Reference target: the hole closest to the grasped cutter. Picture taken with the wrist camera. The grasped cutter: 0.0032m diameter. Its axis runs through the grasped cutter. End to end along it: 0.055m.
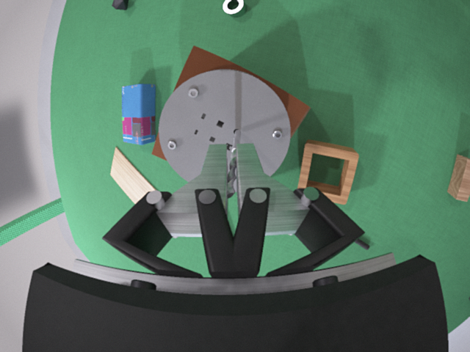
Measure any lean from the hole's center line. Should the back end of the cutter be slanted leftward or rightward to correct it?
It should be slanted rightward.

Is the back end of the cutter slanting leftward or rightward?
It slants leftward.

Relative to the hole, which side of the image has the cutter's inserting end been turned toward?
Right
